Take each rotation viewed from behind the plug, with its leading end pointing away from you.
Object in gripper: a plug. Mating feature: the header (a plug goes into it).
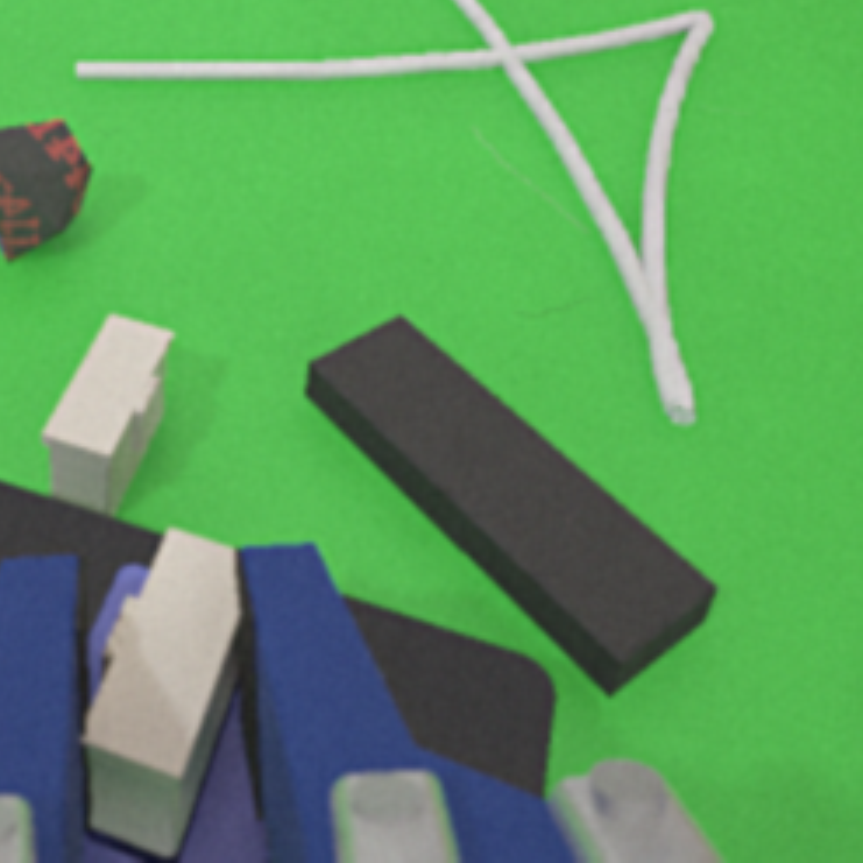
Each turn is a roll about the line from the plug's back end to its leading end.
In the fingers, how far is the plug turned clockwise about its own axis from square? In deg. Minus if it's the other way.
23.2
